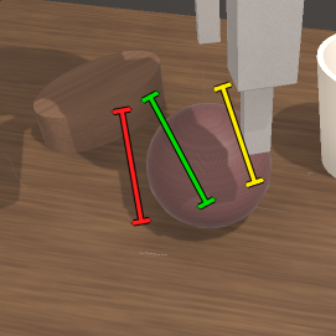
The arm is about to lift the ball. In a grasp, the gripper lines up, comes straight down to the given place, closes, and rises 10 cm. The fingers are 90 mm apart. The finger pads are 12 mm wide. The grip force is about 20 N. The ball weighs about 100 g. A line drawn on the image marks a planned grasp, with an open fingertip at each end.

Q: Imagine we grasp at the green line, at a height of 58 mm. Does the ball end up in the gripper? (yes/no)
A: no
